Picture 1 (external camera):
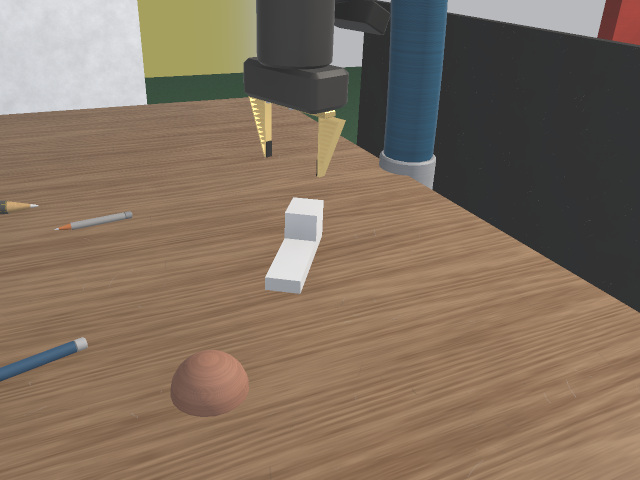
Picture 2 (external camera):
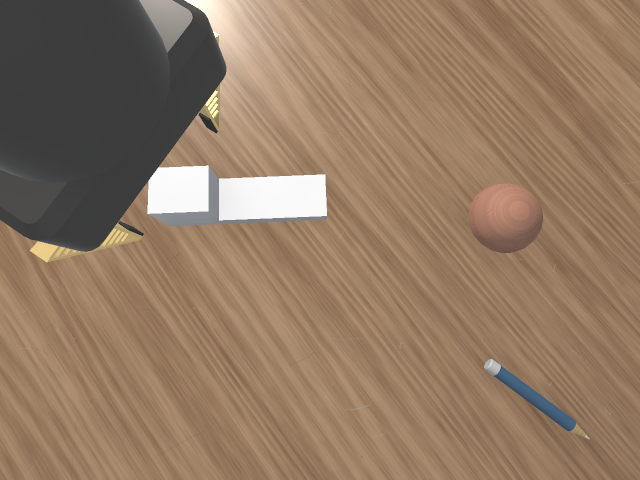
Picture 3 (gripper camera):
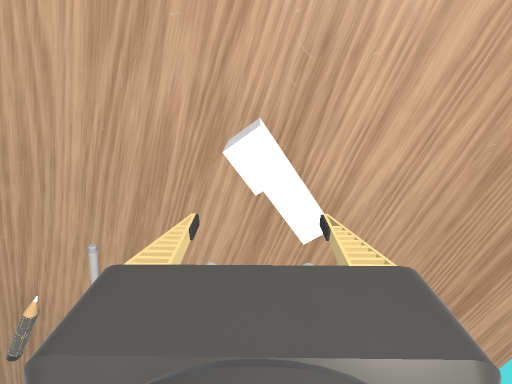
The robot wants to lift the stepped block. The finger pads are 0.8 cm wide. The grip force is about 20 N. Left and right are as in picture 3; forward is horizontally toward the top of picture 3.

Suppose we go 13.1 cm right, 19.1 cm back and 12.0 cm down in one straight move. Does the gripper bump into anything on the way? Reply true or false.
true
